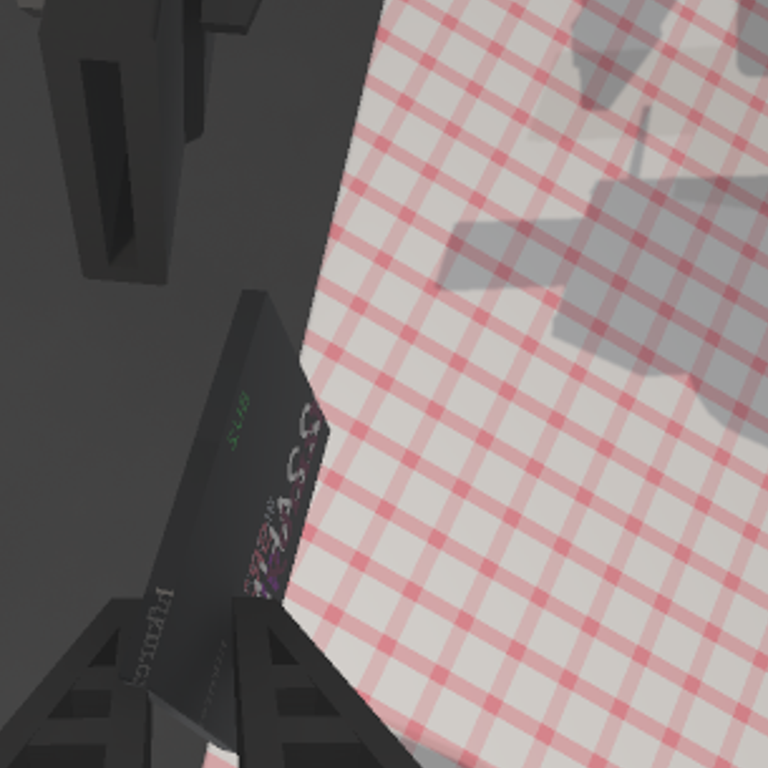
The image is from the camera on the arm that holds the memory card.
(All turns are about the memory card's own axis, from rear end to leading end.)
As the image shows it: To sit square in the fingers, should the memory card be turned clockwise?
Yes

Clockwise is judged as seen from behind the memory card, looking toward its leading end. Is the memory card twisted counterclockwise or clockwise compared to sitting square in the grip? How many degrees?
19° counterclockwise

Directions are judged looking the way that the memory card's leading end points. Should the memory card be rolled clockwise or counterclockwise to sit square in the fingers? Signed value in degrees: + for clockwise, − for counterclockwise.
19
